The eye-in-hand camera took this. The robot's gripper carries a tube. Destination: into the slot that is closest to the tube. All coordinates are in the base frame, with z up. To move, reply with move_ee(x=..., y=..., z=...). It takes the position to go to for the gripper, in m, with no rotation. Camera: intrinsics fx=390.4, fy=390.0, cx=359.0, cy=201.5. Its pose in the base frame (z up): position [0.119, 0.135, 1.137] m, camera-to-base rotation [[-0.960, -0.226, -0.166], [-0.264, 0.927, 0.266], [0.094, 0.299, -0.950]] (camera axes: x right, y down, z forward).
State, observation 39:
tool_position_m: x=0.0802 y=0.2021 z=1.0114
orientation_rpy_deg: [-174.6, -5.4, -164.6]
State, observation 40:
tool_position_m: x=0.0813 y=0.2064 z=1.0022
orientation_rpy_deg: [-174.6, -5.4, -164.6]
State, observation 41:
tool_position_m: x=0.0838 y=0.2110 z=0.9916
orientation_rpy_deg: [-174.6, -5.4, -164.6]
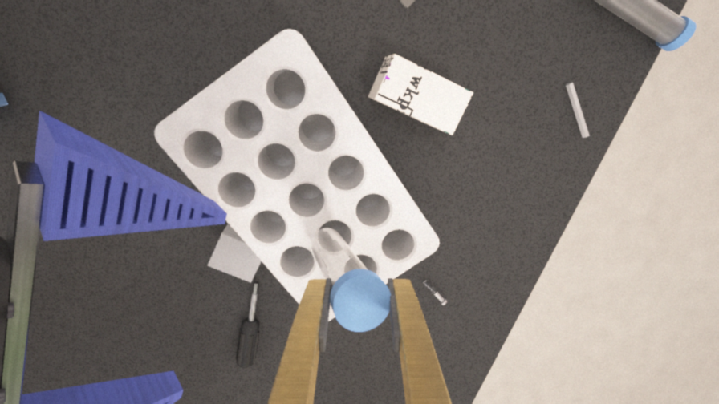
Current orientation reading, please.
[-174.6, -5.4, -164.6]
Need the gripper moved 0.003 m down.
move_ee(x=0.0838, y=0.2110, z=0.9886)
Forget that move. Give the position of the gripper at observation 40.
x=0.0813 y=0.2064 z=1.0022
